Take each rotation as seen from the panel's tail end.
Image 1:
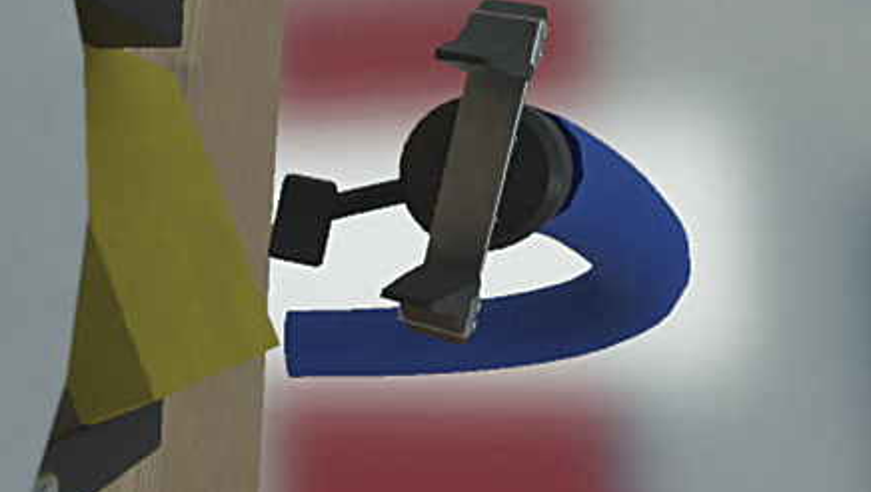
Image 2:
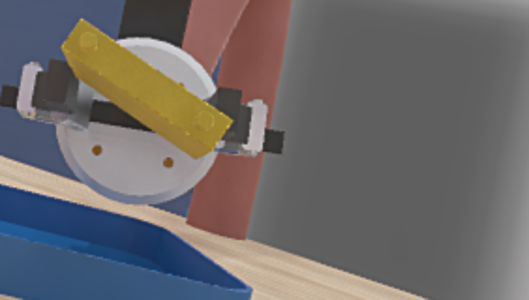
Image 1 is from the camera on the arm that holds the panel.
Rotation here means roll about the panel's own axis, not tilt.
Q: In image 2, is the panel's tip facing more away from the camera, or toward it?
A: toward
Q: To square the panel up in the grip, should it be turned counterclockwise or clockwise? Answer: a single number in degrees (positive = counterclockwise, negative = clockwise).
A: -25
